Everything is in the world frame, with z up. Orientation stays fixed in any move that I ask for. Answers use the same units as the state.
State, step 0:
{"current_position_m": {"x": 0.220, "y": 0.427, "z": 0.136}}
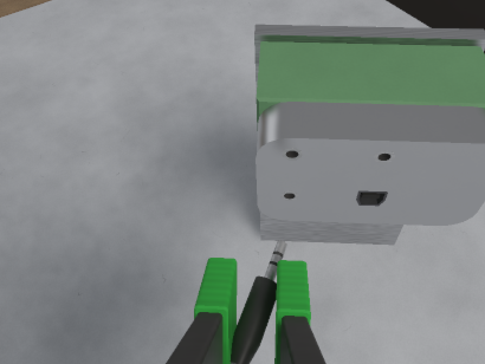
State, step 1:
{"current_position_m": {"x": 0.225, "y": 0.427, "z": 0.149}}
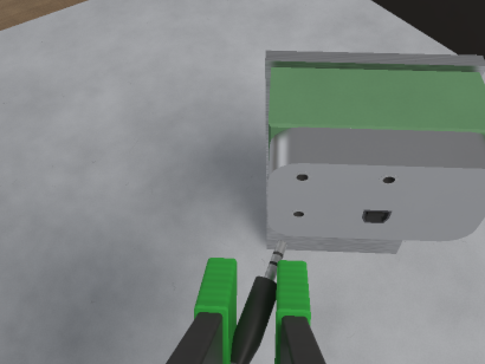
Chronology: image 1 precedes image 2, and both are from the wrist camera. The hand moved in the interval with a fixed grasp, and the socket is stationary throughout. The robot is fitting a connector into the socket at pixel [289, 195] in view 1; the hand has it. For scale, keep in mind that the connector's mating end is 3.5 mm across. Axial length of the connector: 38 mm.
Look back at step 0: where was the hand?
{"x": 0.220, "y": 0.427, "z": 0.136}
